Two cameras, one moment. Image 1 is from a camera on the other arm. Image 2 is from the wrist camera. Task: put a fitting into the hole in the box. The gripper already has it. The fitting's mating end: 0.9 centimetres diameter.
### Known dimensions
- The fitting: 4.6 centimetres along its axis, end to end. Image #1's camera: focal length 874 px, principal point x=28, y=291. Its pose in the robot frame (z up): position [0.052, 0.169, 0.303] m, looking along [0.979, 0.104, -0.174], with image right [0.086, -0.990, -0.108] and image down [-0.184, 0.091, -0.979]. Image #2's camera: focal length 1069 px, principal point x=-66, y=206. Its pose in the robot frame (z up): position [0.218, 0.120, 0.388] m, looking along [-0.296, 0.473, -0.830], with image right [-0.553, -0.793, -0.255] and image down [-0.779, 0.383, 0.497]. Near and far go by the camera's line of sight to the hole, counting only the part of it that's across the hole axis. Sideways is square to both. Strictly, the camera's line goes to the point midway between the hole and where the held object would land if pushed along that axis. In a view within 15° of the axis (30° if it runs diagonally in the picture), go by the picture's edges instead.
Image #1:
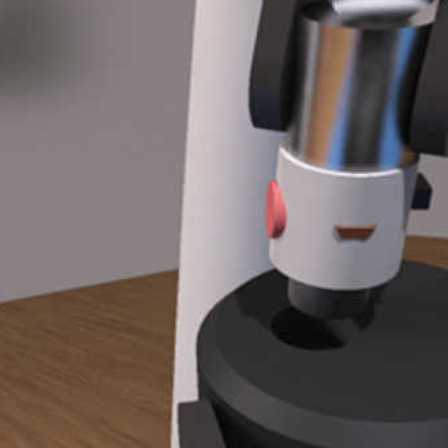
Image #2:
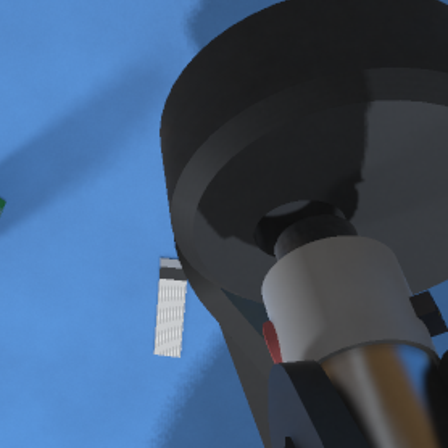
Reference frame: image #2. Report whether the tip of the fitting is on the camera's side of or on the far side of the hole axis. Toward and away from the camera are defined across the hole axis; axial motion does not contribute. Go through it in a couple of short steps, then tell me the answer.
Image #2: tip at x=314, y=240, hole at x=299, y=230
Image #1: tip at x=326, y=299, hole at x=314, y=326
Let g be the gap along the axis, d the offset away from image #2's camera, and s the offset to the right in image #2
s ≈ 1.3 mm
In image #2 it looks 1.5 mm out along the axis: 0.77 g + 0.64 d = 1.5
In image #1 it looks 3.2 mm out along the axis: 0.84 g - 0.55 d = 3.2
Solving: g = 3.0 mm, d = -1.3 mm
Answer: Camera's side

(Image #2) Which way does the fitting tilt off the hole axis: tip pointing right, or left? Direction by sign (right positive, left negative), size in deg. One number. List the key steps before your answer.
Tip at x=314, y=240
20 mm back along its center line: x=369, y=390
If it were straight, that would be at x=353, y=394
The difference has a component of 16.9 px right
At about 10.78 px/mm, that's 16.9 / 10.78 = 1.6 mm
Its rear end leans asin(1.6 / 20) = 5° that way, so its tip points left
Answer: -5

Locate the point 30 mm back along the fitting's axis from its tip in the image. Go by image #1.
x=363, y=47

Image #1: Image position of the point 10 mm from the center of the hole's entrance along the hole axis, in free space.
x=317, y=252

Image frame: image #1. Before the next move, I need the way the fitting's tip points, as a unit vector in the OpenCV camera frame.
[0.06, 0.85, 0.52]

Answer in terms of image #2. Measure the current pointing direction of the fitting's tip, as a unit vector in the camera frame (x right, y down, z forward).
[-0.02, -0.71, 0.70]

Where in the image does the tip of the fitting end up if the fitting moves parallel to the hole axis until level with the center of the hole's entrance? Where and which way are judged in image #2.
x=309, y=220

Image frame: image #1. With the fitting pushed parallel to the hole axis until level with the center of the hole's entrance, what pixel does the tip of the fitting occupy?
x=325, y=320
